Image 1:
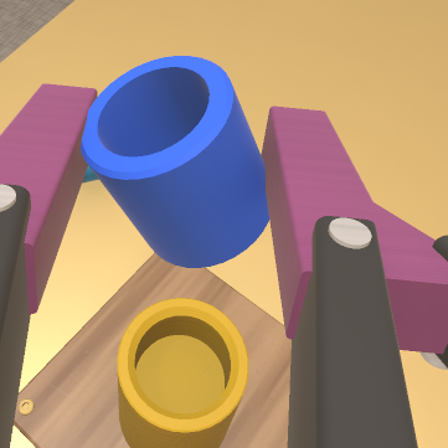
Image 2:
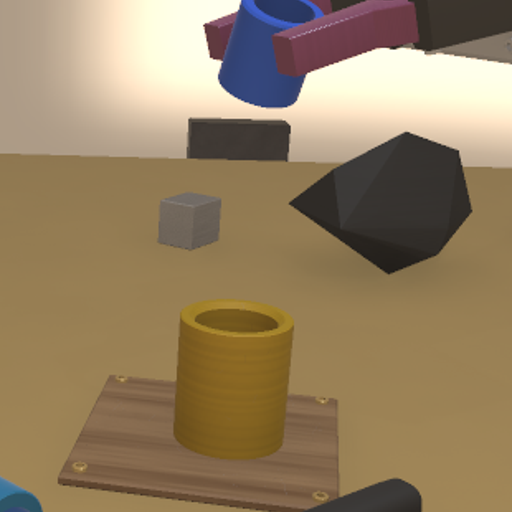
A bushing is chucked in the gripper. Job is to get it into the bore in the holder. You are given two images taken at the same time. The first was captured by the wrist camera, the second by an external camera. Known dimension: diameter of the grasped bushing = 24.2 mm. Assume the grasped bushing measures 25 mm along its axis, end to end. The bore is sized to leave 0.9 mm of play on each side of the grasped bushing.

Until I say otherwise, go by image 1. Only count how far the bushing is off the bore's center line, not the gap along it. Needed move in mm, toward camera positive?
-0.8 mm
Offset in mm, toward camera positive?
0.8 mm
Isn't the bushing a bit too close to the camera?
Yes
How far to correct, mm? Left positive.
-0.9 mm
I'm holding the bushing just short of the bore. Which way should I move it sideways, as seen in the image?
Right.
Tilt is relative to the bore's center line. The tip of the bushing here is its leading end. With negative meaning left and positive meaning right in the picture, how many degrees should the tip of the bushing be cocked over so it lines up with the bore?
-23.9°
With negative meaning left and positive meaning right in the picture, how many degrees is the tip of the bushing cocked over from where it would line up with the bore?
23.9°
